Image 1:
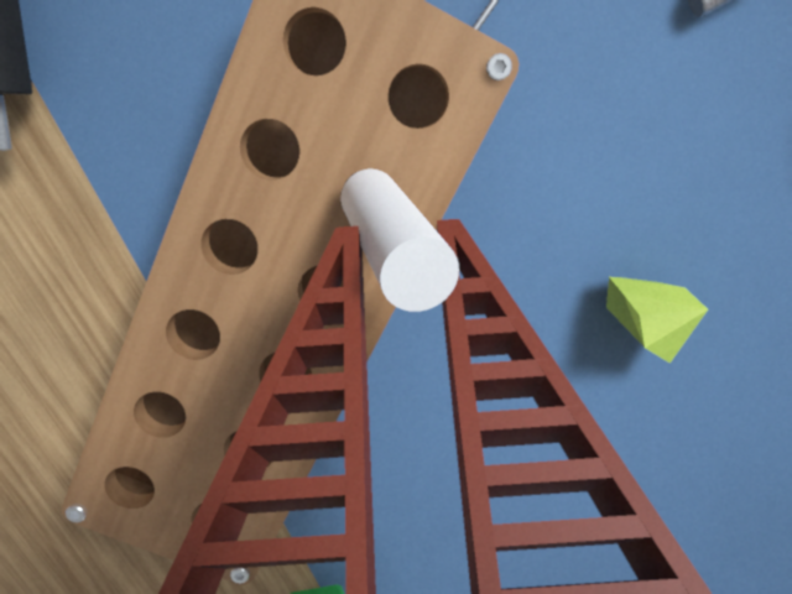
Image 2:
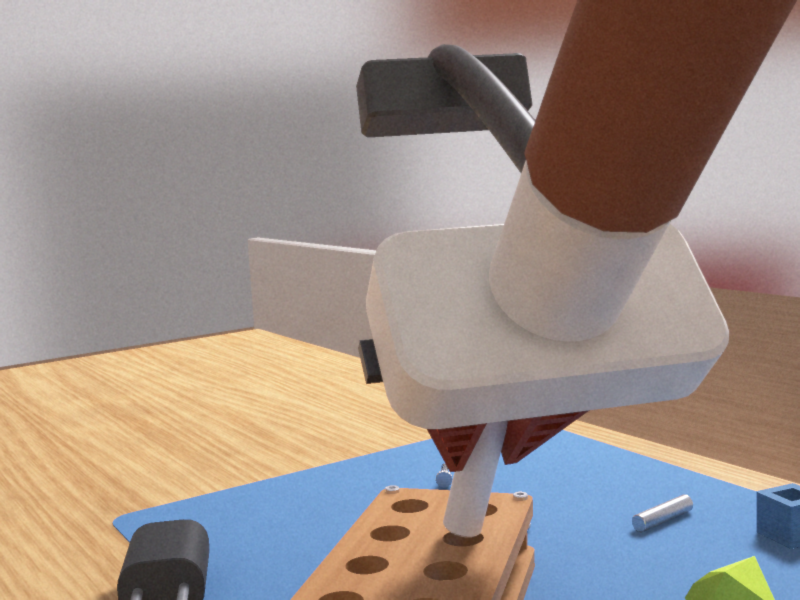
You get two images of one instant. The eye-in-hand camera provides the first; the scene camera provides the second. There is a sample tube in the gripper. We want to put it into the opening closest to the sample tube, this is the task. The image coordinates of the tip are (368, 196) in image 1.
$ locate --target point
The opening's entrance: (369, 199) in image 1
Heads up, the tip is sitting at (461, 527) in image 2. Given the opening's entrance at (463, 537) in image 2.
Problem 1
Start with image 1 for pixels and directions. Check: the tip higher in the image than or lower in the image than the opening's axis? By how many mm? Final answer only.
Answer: 1 mm higher

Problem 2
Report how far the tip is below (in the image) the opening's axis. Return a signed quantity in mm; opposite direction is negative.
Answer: -1

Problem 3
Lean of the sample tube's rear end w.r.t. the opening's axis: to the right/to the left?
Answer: right

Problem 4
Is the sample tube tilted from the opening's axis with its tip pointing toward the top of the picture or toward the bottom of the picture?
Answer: up

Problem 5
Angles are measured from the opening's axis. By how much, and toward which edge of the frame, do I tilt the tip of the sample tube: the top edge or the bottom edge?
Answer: 9° toward the bottom edge
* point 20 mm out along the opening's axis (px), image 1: (366, 209)
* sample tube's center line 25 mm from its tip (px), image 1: (387, 225)
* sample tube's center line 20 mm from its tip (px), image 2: (472, 484)
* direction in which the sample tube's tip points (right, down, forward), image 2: [-0.19, 0.94, 0.27]
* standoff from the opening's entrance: 4 mm
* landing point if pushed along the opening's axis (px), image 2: (462, 536)
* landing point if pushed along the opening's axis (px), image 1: (369, 194)
